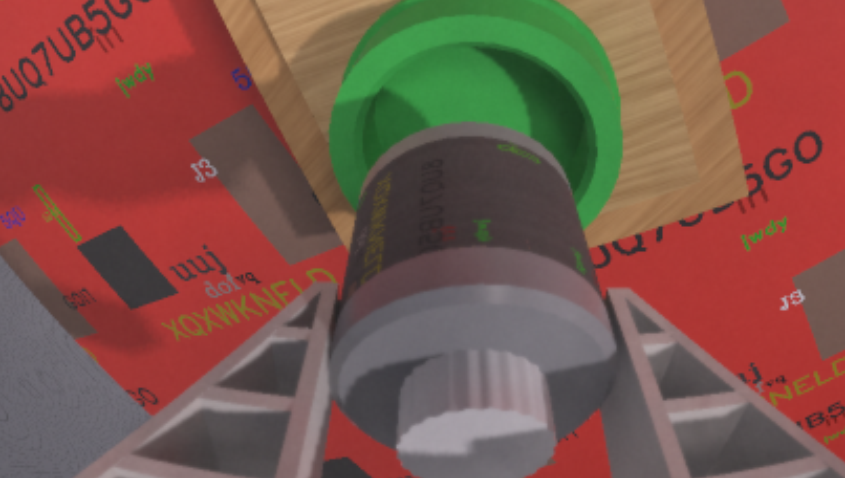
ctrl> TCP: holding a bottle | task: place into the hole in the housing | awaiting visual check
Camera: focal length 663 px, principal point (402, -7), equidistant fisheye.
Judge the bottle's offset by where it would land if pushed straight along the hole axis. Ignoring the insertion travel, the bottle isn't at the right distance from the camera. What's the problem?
It's too far from the camera.
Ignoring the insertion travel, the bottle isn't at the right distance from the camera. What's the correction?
Bring it closer to the camera.
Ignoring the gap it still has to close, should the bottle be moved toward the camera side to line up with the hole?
Yes
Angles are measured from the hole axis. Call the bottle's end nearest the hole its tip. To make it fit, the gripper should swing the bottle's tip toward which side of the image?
Right
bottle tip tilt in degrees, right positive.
-7
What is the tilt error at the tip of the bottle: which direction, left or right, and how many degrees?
Left, 7°
